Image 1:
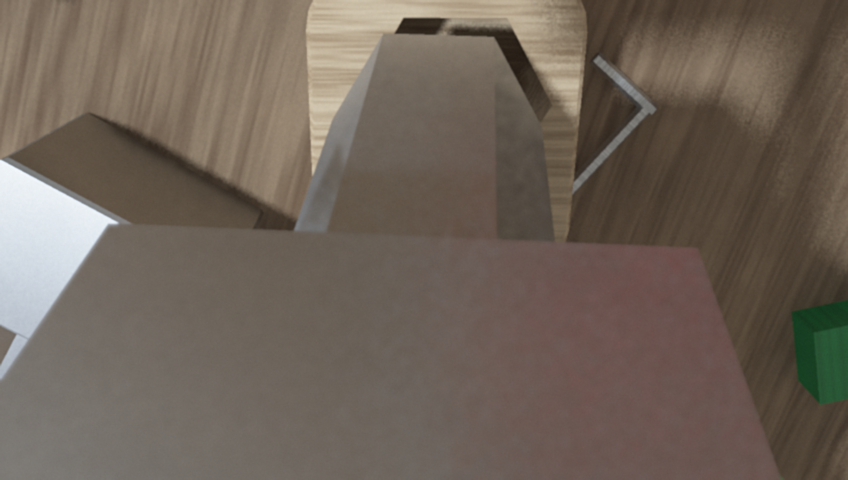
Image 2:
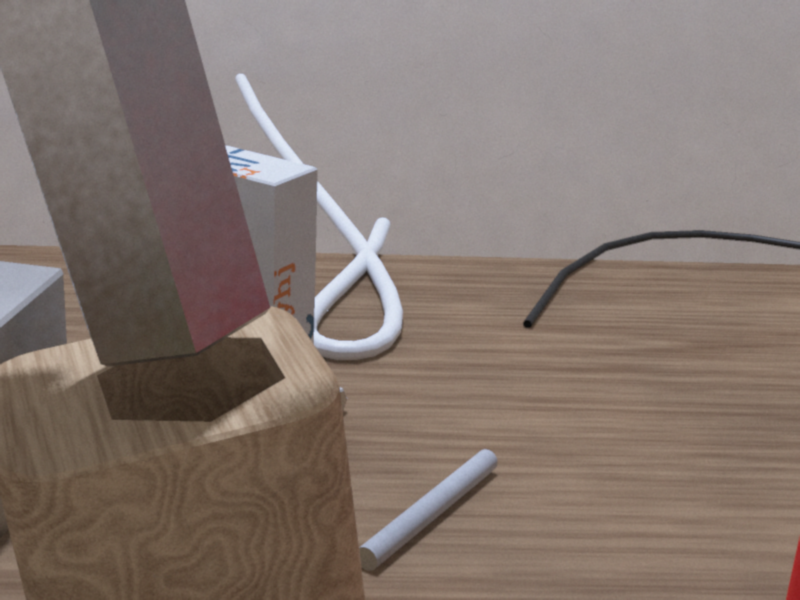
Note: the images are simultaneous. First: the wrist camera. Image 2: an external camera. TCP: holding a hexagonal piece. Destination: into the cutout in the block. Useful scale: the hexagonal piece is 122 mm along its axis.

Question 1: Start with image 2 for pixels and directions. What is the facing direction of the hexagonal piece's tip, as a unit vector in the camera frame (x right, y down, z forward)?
[0.21, 0.90, 0.37]

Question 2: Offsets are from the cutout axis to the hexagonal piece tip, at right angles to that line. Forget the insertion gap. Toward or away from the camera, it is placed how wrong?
Too far away from the camera

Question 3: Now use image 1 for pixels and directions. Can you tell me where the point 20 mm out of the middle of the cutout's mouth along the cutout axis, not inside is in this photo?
x=459, y=139

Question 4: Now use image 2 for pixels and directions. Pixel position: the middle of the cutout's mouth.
x=190, y=376

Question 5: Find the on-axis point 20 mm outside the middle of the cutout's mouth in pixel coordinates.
x=174, y=285

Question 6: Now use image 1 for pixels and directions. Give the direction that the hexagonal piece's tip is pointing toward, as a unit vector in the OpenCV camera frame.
[0.06, -0.53, 0.84]

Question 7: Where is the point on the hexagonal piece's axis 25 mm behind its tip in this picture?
x=429, y=183

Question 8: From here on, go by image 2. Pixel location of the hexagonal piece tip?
x=179, y=325

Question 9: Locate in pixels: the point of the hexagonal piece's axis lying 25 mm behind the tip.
x=143, y=208

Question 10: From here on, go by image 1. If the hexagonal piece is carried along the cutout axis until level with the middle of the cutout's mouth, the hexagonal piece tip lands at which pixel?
x=434, y=104

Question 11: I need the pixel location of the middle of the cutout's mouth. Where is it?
x=453, y=104

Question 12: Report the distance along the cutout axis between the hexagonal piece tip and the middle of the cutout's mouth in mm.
9.9 mm

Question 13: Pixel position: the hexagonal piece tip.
x=436, y=120

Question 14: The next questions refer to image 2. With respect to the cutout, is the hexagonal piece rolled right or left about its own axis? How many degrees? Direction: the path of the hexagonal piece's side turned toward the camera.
0°

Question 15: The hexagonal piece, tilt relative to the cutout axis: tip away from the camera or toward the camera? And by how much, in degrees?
4° toward

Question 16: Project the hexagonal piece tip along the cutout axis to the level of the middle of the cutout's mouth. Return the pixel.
x=186, y=368
